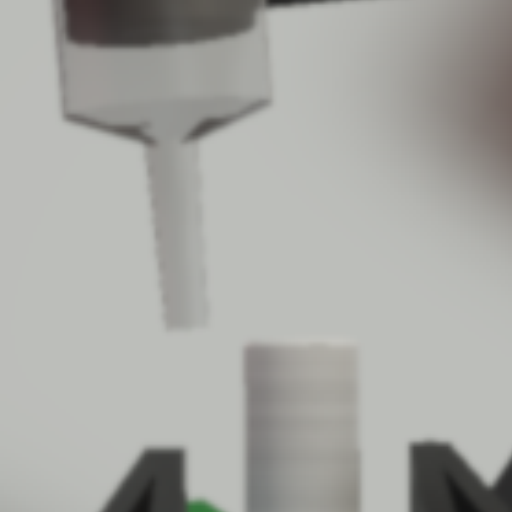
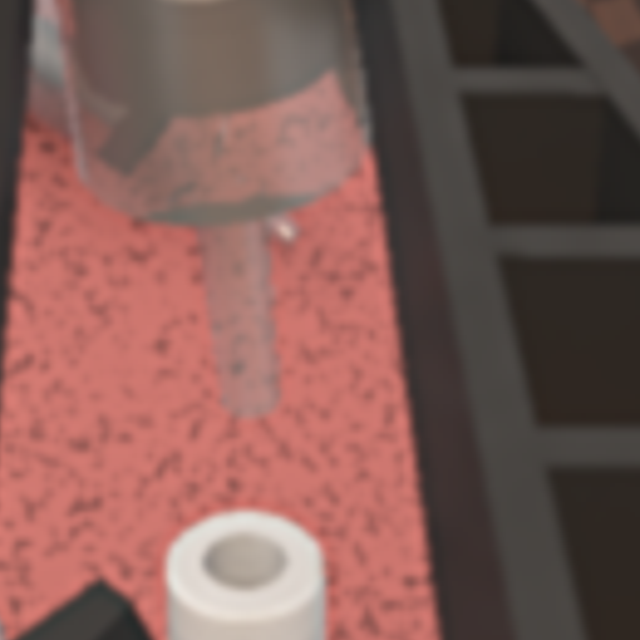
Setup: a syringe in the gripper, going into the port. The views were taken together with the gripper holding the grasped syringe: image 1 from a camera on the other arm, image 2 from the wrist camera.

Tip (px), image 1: [187, 328]
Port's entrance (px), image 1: [301, 341]
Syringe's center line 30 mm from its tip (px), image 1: [160, 24]
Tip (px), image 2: [251, 400]
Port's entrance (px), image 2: [244, 561]
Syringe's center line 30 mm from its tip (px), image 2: [211, 38]
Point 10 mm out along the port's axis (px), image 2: [243, 441]
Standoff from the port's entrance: 1.8 mm
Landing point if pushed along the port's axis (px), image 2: [251, 420]
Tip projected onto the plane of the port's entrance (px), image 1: [187, 346]
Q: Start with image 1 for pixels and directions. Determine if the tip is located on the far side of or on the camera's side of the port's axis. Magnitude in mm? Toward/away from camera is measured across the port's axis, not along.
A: Far side, 10.5 mm
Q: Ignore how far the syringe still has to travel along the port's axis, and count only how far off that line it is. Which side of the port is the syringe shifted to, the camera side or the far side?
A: The far side, 10.5 mm.
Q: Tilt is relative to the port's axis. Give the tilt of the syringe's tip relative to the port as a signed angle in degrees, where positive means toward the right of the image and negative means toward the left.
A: +4°
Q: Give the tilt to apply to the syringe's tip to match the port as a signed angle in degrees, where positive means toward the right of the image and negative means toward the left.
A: -4°
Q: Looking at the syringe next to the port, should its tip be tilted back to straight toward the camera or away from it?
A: Its tip should be tilted back toward the camera.
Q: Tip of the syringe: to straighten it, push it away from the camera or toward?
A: Toward
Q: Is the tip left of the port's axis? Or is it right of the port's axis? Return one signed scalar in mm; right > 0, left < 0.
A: -10.9
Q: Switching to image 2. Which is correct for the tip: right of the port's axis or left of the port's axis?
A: Right
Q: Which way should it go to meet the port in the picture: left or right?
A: Left
